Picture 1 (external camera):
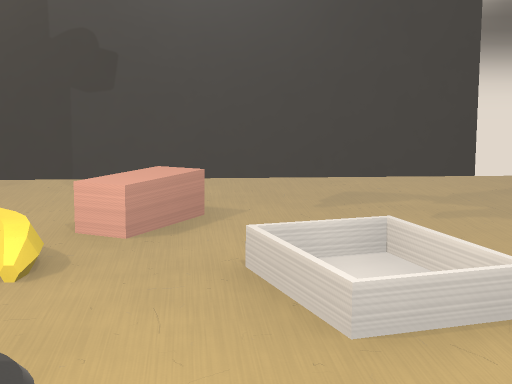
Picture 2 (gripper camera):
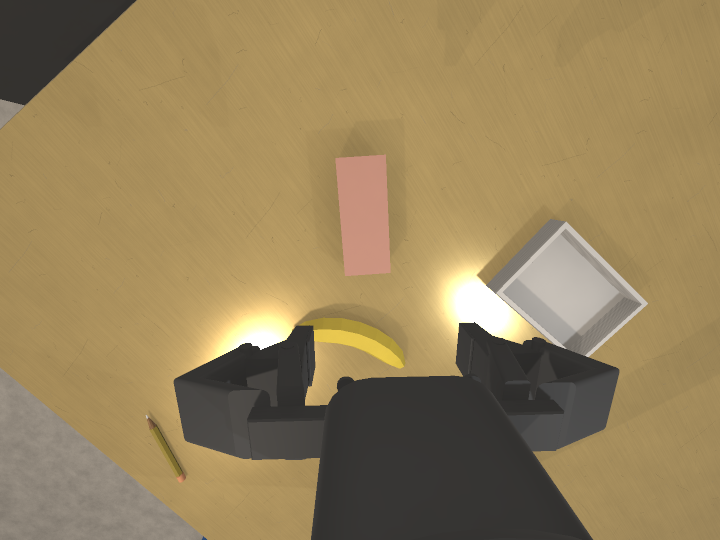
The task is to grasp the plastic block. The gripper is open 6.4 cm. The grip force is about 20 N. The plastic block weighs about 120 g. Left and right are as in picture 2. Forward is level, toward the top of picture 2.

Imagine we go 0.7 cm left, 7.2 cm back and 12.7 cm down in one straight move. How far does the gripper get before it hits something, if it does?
All the way
